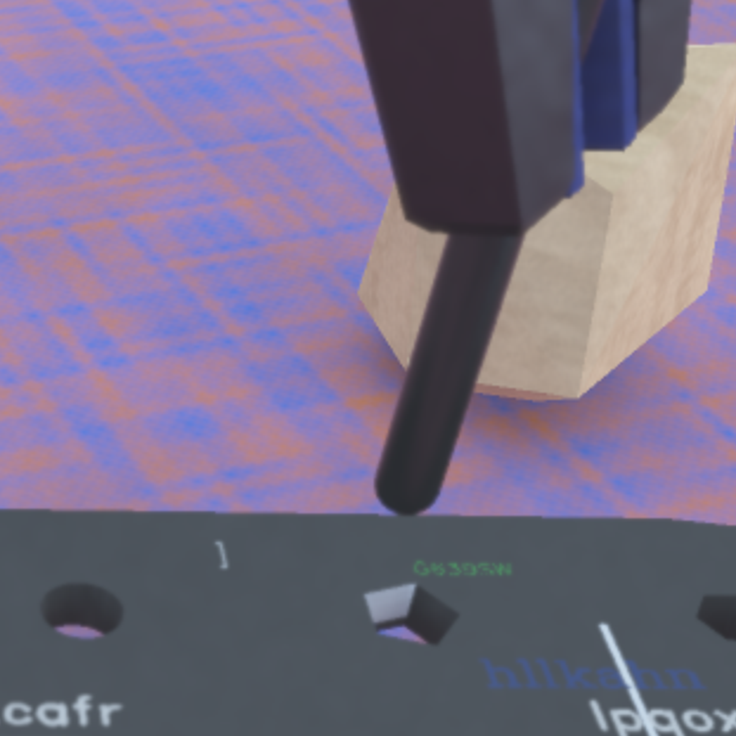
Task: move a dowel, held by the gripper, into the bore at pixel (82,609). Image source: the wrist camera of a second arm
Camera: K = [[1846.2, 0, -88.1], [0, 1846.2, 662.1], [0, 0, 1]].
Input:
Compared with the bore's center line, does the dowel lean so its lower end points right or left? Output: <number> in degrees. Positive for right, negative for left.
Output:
-2

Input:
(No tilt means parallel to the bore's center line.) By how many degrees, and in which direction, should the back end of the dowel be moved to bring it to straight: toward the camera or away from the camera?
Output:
3°, toward the camera
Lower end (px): (399, 509)
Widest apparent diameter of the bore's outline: 84 px
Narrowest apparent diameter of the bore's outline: 54 px
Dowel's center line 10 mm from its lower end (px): (438, 385)
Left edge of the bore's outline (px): (40, 602)
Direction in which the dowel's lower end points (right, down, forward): [-0.09, 0.76, 0.64]
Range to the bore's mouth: 13.8 cm
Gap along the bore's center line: 11.9 mm
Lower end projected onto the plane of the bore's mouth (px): (365, 637)
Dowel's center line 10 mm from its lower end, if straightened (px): (431, 387)
